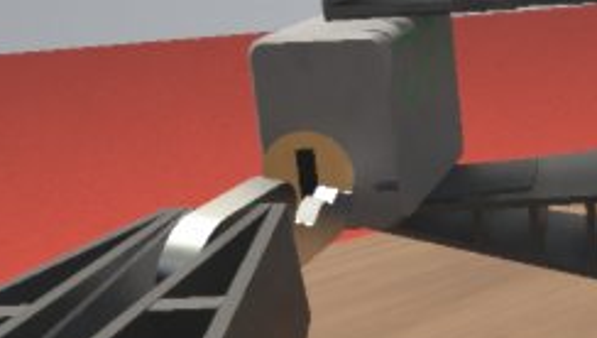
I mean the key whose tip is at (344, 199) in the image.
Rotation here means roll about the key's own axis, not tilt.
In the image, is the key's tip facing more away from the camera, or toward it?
away

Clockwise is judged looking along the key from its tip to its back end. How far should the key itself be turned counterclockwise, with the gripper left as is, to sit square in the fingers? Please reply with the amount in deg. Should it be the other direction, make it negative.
-11
